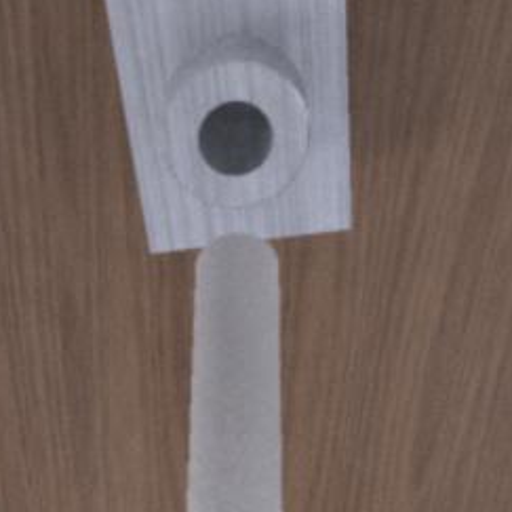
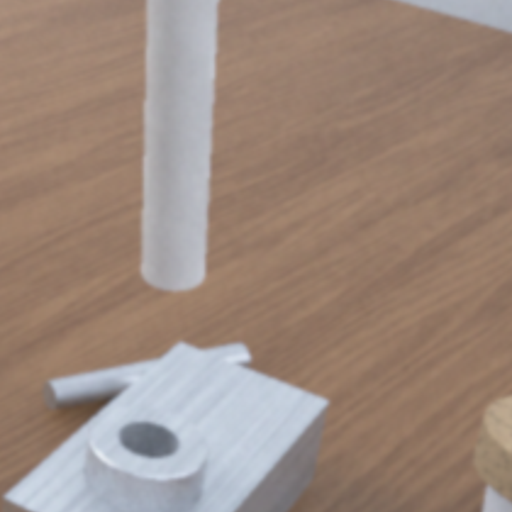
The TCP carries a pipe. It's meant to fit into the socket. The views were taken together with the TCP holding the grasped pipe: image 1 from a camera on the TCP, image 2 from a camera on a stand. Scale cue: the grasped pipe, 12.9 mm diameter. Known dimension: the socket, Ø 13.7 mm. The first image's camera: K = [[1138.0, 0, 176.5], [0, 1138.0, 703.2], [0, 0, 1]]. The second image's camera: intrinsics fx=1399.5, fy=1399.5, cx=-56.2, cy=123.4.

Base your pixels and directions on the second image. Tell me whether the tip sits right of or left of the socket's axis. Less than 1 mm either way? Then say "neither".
neither

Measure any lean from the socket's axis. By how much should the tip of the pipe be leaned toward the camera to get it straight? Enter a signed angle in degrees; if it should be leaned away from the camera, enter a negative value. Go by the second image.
7°

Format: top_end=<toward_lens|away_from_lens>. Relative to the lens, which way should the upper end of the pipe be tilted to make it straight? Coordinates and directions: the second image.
top_end=away_from_lens

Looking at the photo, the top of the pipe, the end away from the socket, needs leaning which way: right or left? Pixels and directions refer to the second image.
right

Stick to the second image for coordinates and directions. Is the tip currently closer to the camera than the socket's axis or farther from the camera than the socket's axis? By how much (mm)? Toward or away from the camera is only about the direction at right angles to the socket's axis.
0 mm
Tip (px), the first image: (237, 267)
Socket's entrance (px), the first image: (235, 139)
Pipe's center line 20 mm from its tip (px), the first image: (236, 359)
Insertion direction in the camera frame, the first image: [0.02, -0.79, 0.61]
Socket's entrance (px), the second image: (148, 439)
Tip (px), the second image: (173, 272)
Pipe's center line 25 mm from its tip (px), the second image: (176, 169)
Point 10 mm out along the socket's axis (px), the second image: (154, 401)
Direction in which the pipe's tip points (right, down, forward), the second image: [0.05, 0.88, 0.48]
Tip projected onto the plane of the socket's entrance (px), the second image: (148, 439)
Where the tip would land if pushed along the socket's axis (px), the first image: (235, 139)
